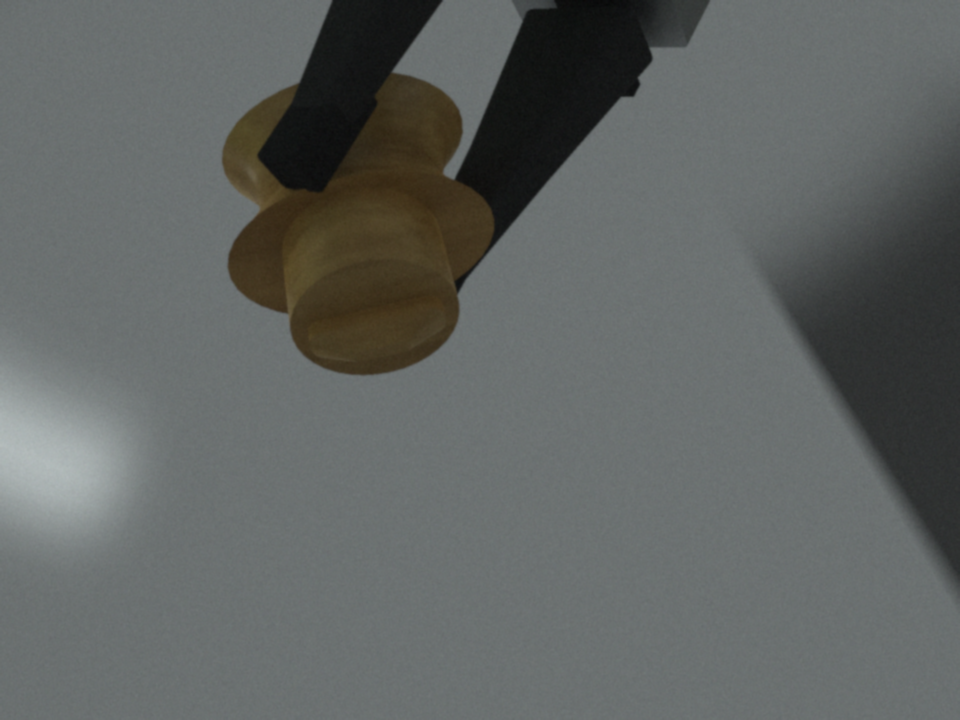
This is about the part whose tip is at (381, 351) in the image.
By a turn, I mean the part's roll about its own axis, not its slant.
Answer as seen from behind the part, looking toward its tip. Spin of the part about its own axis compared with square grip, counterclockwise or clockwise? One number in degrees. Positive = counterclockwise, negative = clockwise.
20
